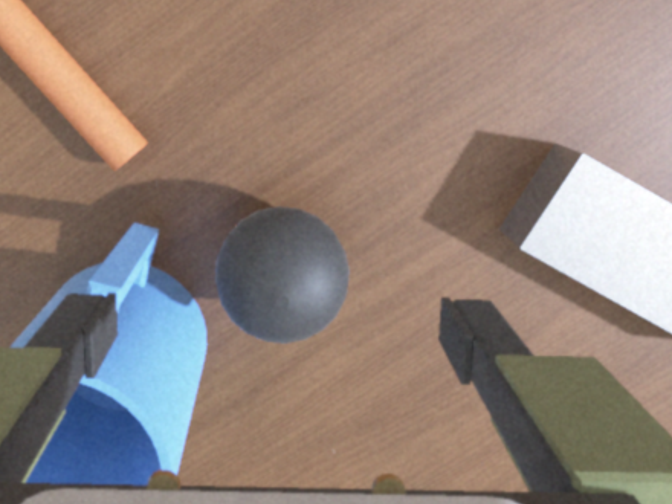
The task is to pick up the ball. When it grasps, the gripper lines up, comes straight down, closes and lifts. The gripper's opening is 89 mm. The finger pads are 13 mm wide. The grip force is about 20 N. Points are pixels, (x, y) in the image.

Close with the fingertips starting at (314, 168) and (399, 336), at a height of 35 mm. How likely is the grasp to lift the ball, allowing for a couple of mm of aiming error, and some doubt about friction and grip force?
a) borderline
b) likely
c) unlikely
c
